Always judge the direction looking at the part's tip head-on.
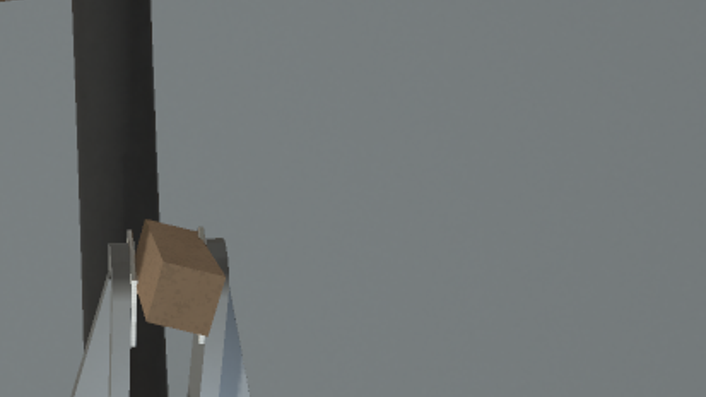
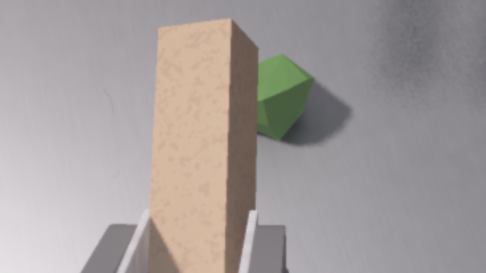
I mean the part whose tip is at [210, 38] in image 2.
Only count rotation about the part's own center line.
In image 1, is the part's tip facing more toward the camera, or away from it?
Toward
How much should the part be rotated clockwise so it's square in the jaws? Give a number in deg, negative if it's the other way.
-17
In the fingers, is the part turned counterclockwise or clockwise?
Clockwise
